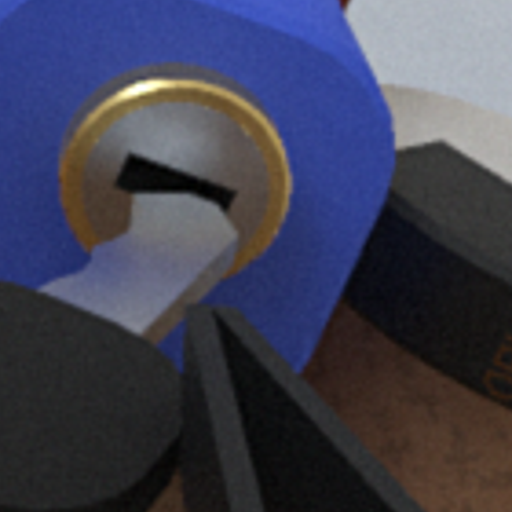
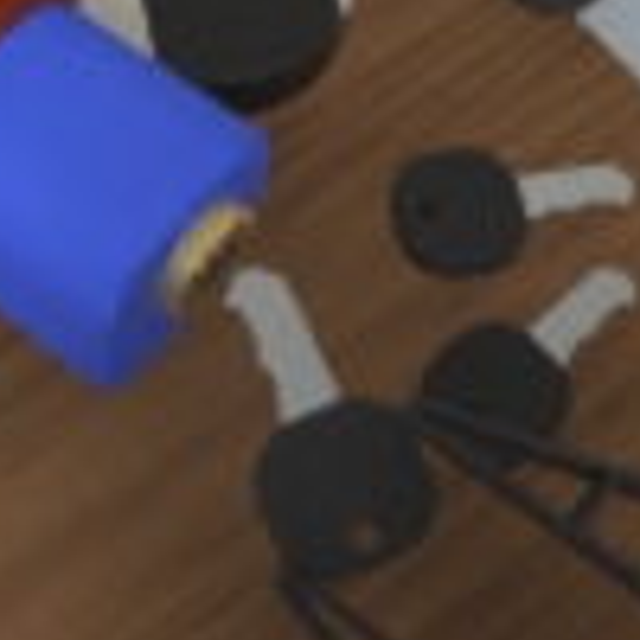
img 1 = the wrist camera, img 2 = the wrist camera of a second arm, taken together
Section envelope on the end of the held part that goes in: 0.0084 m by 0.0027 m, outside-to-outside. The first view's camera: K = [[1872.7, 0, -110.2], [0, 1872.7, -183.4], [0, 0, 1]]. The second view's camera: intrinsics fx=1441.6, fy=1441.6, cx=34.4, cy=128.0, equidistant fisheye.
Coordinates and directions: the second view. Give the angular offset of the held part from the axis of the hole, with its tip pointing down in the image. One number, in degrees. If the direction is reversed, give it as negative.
-28
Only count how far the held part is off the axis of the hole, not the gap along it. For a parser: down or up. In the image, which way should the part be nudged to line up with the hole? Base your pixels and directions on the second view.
down
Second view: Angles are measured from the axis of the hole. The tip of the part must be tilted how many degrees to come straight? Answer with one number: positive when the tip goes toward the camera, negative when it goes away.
+3°
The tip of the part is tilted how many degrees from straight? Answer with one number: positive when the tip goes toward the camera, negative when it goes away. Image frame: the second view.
-3°
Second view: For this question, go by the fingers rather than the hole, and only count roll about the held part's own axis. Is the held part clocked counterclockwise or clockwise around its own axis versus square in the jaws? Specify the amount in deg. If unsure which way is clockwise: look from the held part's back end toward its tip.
Clockwise, 7°
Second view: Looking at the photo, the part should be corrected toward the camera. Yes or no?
Yes
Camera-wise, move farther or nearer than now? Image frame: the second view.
Nearer
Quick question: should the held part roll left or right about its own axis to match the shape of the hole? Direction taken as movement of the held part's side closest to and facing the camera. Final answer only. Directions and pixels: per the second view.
Right
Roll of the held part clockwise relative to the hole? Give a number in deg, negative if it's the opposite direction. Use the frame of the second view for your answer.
-13
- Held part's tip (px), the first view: (198, 214)
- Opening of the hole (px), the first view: (175, 188)
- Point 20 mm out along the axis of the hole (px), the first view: (199, 320)
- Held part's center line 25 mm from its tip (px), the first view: (43, 362)
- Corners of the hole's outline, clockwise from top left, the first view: (128, 150), (237, 190), (221, 226), (112, 187)
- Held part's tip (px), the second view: (244, 273)
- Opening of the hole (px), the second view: (217, 267)
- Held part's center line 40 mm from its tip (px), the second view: (374, 554)
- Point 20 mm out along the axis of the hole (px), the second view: (341, 356)
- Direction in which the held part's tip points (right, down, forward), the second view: [-0.37, -0.85, 0.37]
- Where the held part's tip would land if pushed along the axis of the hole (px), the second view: (225, 258)
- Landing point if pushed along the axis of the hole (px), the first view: (194, 195)
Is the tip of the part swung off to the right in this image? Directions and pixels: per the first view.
Yes.
